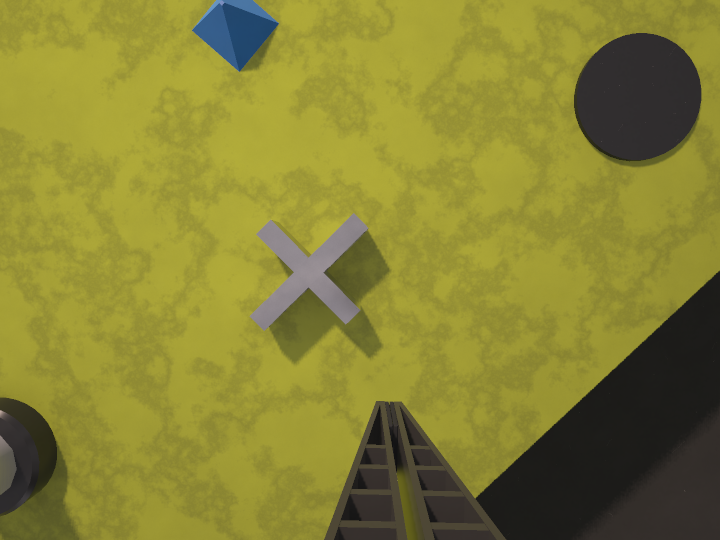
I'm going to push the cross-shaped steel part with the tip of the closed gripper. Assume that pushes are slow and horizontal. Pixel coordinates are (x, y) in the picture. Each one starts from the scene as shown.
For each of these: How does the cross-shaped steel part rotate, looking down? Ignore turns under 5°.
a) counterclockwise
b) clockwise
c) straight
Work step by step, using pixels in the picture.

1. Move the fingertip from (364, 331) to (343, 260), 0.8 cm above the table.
Center of mass: (311, 271)
Looking along the push, its line passes 2.5 cm right of the center of mass.
Pushing on the right turns it counterclockwise.
Answer: a

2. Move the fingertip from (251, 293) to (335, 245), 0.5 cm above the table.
Center of mass: (311, 271)
Looking along the push, its line passes 0.8 cm left of the center of mass.
Pushing on the left turns it clockwise.
Answer: b

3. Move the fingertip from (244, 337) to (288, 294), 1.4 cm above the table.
Center of mass: (311, 271)
The line of the push goes through the center of mass.
That leaves almost no lever to turn it.
Answer: c
